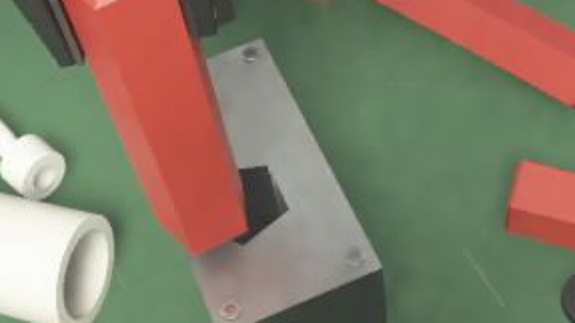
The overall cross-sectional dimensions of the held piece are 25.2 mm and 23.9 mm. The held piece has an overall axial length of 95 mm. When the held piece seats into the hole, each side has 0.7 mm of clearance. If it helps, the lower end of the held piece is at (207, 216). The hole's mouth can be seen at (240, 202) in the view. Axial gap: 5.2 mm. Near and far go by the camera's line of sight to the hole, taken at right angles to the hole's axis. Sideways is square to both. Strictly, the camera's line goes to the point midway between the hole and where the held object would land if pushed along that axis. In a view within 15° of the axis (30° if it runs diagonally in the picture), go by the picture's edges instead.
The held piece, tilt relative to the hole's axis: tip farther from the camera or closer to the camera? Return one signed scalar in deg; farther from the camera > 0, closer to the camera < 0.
-1
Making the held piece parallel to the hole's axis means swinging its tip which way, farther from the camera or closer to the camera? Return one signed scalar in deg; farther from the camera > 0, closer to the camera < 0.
1
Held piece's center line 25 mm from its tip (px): (187, 163)
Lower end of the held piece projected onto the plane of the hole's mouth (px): (210, 226)
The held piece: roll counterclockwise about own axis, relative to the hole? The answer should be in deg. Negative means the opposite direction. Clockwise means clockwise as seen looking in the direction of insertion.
-14
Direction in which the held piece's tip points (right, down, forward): [0.03, 0.45, 0.89]
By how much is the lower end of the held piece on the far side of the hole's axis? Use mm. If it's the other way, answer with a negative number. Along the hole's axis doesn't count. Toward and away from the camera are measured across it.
-4.3
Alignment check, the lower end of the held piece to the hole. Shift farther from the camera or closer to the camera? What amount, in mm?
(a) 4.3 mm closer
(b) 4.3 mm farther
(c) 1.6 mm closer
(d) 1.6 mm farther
b
